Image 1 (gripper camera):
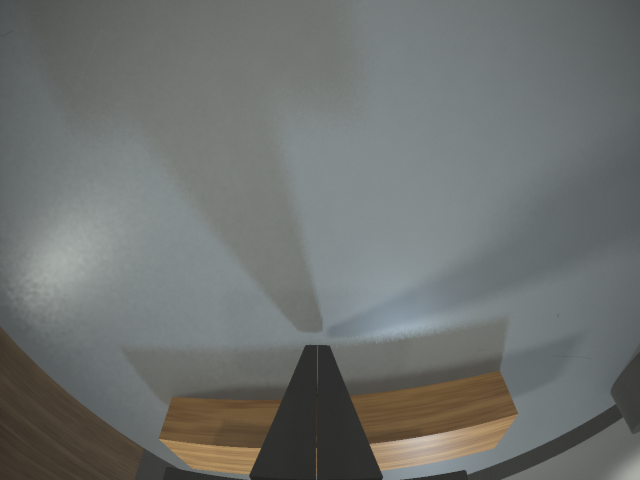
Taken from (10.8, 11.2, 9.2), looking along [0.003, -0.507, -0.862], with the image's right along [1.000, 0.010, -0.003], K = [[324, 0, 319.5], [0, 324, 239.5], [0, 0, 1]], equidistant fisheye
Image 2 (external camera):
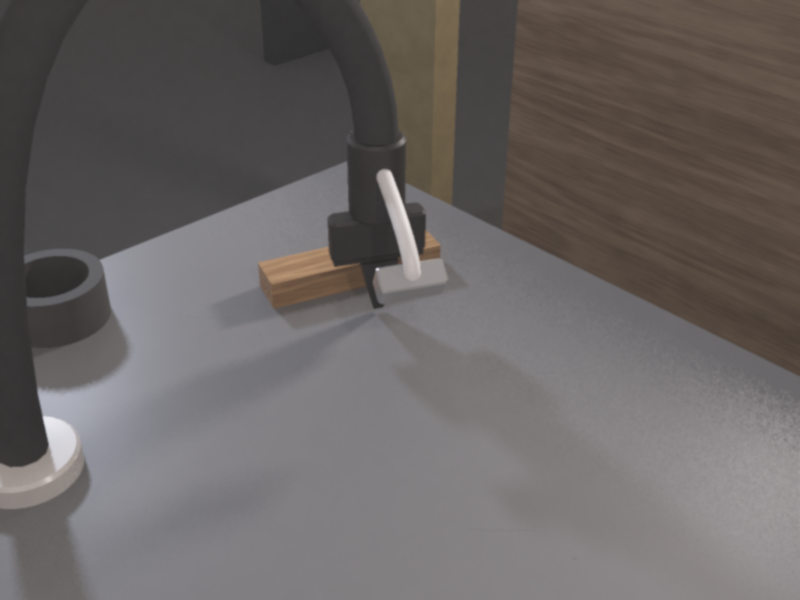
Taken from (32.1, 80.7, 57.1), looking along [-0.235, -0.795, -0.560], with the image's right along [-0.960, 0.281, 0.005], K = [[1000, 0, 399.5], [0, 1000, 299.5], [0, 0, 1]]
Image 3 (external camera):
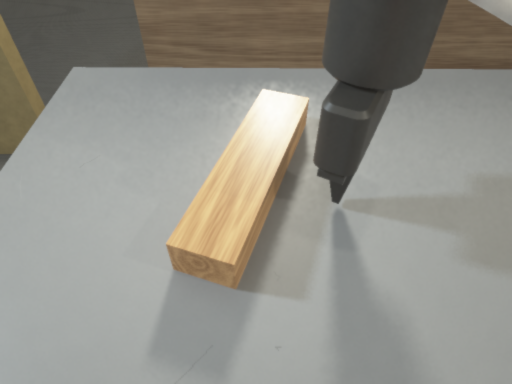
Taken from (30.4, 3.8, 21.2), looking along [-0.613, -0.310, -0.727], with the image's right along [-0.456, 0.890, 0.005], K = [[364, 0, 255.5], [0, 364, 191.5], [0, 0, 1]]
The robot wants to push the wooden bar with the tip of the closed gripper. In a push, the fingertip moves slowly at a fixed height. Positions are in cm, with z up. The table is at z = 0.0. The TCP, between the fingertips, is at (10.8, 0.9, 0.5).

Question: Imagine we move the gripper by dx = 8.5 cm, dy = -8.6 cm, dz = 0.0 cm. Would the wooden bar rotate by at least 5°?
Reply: Yes.

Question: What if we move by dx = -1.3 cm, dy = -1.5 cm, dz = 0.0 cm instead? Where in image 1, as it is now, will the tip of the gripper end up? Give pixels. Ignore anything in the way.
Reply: (288, 369)

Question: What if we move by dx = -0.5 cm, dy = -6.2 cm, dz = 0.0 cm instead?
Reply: (307, 418)
